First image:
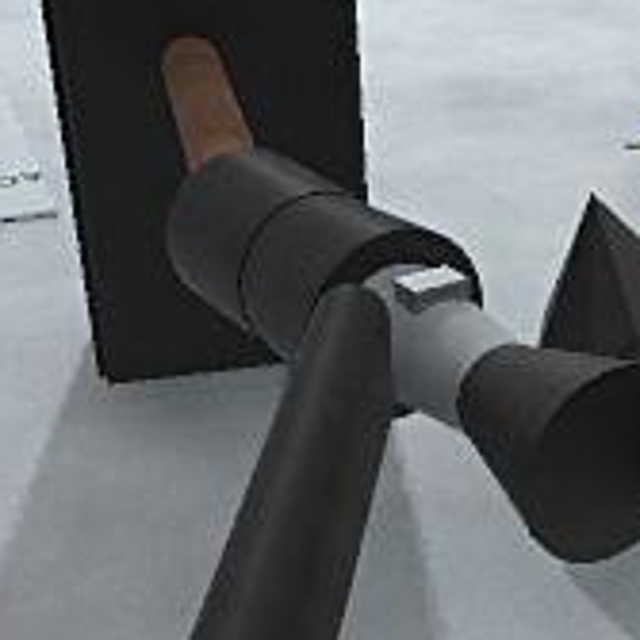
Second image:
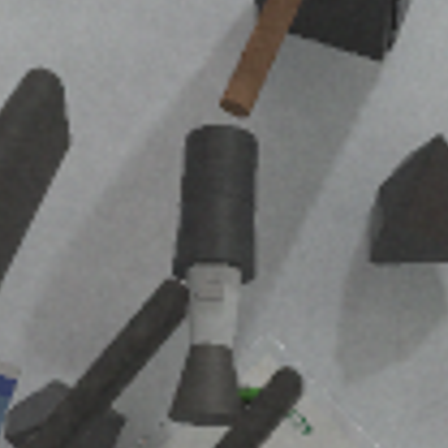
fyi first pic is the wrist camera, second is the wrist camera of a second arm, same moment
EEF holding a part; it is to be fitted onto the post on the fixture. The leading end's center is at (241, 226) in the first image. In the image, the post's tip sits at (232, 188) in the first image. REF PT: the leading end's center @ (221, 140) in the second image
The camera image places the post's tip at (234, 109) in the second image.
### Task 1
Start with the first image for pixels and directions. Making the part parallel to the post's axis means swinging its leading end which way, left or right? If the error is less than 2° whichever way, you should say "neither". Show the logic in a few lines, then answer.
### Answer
Leading end at (241, 226)
50 mm back along its center line: (469, 372)
If it were straight, that would be at (304, 413)
The difference has a component of 170.7 px right
At about 10.49 px/mm, that's 170.7 / 10.49 = 16.3 mm
Its tail end leans asin(16.3 / 50) = 19° that way, so its leading end points left
Final answer: right
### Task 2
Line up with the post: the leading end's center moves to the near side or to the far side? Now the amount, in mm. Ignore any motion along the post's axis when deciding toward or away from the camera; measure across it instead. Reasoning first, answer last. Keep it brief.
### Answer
The first image: leading end at (241, 226), post at (232, 188)
The second image: leading end at (221, 140), post at (234, 109)
Let g be the gap along the axis, d the offset away from the first image's camera, and s the offset to the right in the first image
s ≈ -0.4 mm
In the first image it looks 4.6 mm out along the axis: 0.34 g + 0.94 d = 4.6
In the second image it looks 8.9 mm out along the axis: 0.91 g + 0.37 d - 0.18 s = 8.9
Solving: g = 9.0 mm, d = 1.6 mm
Final answer: 1.6 mm to the near side
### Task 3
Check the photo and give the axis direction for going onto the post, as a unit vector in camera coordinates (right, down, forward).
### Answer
[-0.29, -0.47, 0.83]
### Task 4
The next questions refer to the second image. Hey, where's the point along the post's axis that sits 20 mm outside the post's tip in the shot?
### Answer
(205, 174)
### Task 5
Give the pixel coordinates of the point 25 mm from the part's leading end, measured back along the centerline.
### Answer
(216, 230)
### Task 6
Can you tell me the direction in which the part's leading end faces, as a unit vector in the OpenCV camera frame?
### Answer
[0.00, -0.91, 0.42]
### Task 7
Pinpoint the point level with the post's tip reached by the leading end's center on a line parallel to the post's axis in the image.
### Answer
(234, 111)
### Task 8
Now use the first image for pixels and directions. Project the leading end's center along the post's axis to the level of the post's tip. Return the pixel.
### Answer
(233, 200)
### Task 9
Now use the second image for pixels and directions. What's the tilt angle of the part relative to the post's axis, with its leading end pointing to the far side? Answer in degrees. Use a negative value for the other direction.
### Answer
6
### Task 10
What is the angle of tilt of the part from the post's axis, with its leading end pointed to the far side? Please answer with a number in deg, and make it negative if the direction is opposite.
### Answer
6
